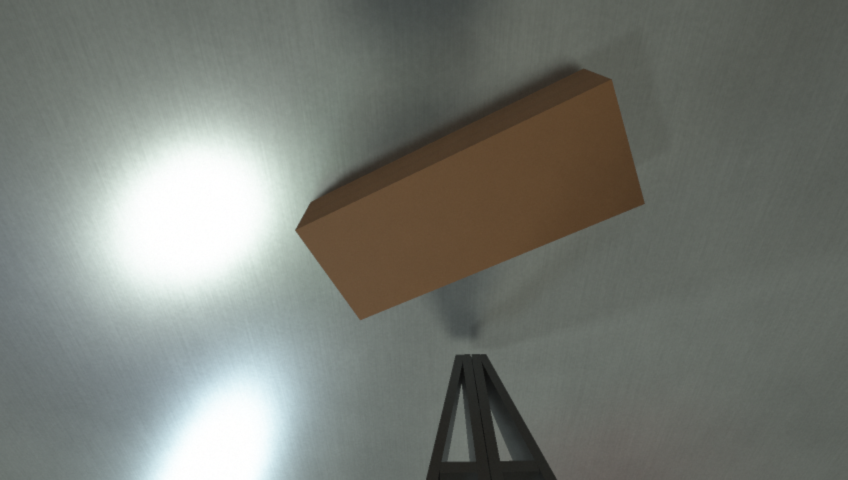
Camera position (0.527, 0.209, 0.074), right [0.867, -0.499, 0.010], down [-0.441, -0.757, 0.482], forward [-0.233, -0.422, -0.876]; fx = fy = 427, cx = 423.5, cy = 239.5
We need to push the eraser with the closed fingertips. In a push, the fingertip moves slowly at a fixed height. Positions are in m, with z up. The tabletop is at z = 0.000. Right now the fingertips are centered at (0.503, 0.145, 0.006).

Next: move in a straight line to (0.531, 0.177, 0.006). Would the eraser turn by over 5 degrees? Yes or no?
Yes

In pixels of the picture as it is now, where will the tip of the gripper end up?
(534, 183)

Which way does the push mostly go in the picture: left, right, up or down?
up

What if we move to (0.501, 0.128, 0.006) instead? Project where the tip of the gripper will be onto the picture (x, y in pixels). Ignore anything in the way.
(497, 411)
